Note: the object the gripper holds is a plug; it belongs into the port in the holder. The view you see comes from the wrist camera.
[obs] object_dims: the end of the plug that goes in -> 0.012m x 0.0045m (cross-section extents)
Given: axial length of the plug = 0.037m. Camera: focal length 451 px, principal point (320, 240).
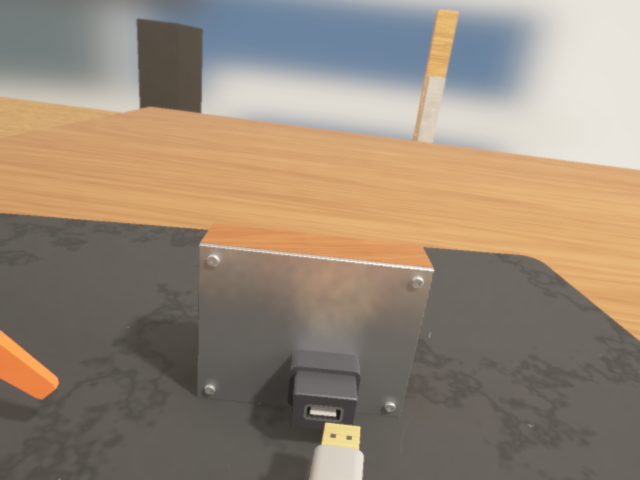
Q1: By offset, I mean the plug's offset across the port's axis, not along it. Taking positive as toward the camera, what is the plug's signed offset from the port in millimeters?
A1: +5.0 mm
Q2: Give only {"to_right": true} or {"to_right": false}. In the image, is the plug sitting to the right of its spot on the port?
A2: {"to_right": true}
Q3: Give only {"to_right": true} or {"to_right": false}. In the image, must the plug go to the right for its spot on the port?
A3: {"to_right": false}
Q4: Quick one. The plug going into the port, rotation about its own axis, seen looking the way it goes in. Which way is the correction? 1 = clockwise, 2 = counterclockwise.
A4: 1
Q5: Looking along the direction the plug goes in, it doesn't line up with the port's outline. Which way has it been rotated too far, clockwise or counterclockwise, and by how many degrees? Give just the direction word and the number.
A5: counterclockwise 6
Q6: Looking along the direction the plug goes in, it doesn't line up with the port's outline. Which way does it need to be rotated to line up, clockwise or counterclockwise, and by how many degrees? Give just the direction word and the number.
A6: clockwise 6
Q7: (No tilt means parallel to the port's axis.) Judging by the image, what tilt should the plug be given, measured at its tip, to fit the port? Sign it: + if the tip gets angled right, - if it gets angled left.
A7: -8°
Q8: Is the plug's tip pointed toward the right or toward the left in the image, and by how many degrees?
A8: Toward the right, 8°
